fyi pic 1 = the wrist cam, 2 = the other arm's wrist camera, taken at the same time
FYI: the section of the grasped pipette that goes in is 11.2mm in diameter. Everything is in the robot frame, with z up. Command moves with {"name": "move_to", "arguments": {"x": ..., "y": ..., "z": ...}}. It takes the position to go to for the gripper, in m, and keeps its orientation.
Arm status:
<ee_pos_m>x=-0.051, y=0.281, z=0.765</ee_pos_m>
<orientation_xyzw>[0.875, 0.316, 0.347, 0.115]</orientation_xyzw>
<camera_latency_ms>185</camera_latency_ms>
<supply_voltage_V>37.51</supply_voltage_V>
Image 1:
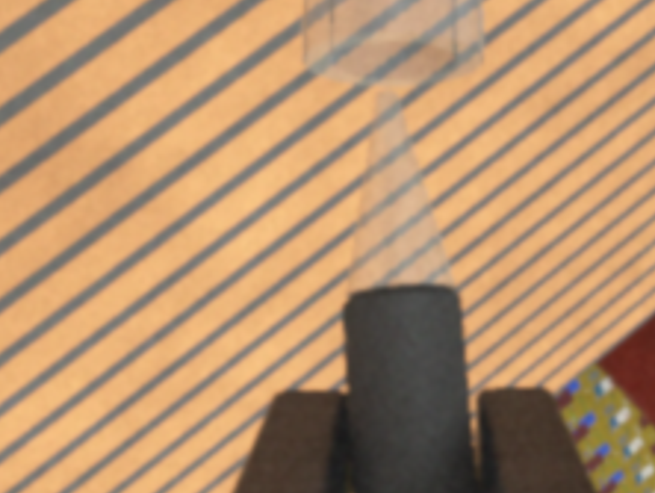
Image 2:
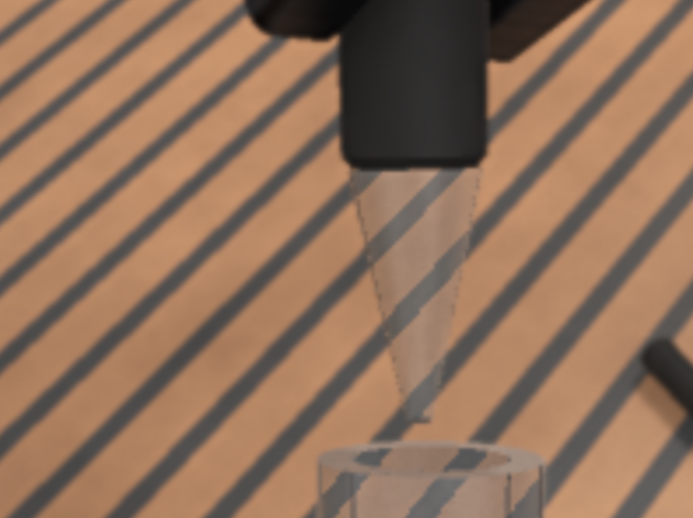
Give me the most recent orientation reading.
[0.875, 0.316, 0.347, 0.115]

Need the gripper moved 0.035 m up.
{"name": "move_to", "arguments": {"x": -0.051, "y": 0.281, "z": 0.800}}
